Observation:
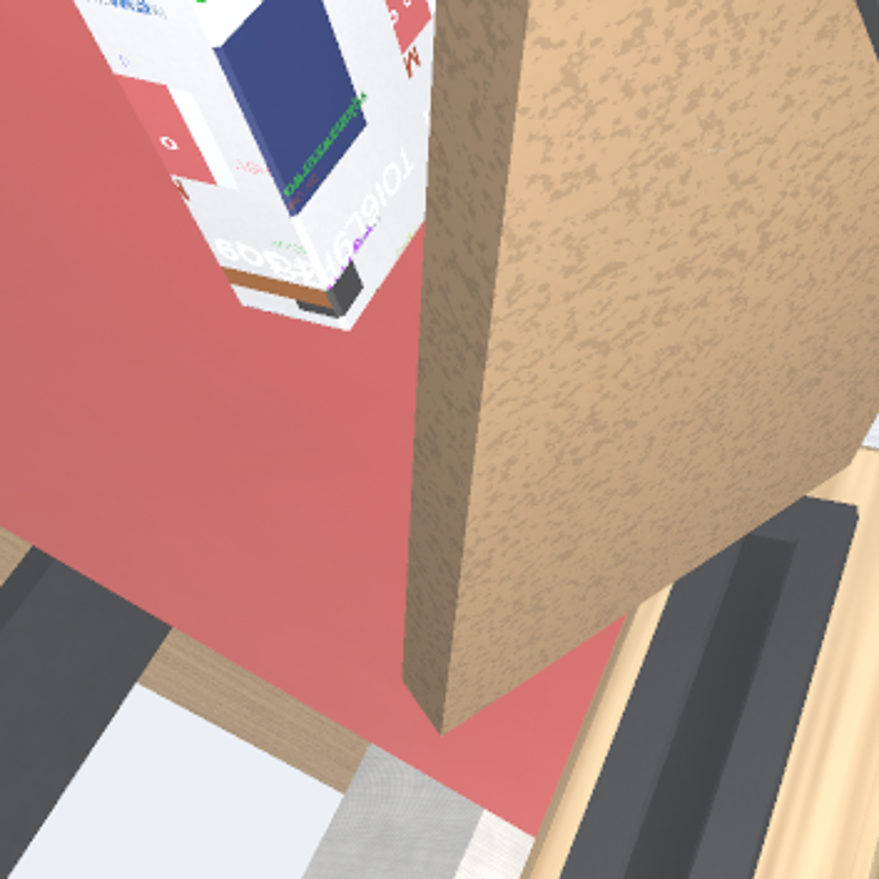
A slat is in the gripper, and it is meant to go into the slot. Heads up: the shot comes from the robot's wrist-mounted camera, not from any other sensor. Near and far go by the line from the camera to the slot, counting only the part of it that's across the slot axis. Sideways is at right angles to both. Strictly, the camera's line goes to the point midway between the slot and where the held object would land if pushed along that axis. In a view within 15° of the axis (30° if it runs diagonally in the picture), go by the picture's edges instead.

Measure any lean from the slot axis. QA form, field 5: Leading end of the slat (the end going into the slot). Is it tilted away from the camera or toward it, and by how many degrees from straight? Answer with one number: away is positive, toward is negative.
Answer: 10°
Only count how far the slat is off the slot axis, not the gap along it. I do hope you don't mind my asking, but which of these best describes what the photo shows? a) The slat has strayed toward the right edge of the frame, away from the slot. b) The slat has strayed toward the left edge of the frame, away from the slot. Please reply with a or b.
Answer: a
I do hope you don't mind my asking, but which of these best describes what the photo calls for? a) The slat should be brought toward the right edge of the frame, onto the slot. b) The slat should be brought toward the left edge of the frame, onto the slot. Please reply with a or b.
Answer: b
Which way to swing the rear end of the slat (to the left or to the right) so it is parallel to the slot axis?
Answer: Left
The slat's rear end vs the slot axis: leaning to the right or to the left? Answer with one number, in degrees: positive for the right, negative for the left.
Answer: 18
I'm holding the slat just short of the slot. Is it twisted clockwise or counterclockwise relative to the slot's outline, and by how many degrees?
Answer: Clockwise, 33 degrees.
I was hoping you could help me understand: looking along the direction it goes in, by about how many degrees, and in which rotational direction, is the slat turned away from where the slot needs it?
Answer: 33° clockwise
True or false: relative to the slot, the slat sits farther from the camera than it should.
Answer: True
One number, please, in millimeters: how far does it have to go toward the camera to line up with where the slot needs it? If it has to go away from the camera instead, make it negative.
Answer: +2.3 mm
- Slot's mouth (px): (707, 717)
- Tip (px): (652, 560)
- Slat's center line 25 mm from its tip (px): (700, 429)
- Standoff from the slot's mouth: 34.7 mm
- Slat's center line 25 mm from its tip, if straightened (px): (594, 419)
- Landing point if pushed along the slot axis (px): (707, 697)
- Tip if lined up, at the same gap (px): (651, 582)
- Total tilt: 21°
